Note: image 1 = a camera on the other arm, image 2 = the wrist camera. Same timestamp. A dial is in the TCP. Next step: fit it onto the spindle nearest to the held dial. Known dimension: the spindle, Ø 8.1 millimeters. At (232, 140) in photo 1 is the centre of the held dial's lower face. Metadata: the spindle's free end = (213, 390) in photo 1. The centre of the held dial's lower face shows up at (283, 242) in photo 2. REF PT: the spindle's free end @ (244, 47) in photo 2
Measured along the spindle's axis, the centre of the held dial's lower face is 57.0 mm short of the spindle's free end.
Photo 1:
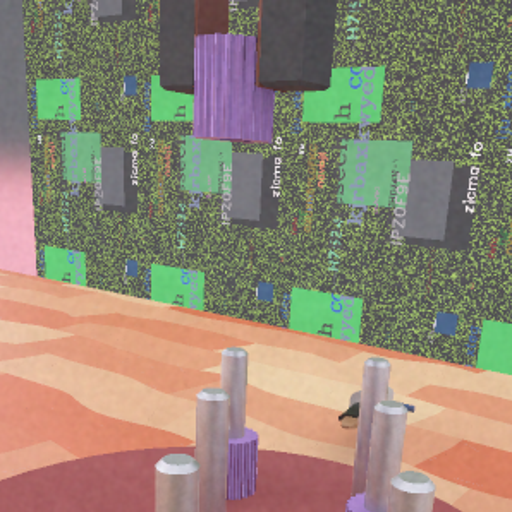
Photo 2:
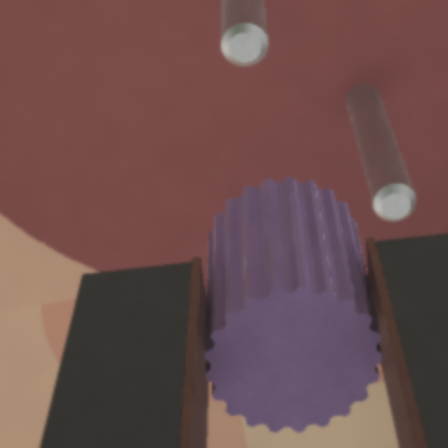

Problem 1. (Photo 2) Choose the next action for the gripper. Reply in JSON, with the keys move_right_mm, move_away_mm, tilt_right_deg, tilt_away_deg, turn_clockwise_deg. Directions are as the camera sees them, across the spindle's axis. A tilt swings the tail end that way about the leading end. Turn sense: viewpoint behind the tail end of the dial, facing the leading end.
{"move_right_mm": -3.5, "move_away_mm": 0.1, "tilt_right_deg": 0, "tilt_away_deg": 0, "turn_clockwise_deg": 0}
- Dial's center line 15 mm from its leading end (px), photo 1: (235, 62)
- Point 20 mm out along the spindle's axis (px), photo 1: (215, 309)
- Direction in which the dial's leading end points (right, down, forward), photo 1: [-0.06, 0.95, 0.32]
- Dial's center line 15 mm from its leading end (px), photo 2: (291, 333)
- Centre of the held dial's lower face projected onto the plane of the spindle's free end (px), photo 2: (265, 45)
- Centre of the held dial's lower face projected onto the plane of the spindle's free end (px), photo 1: (224, 394)
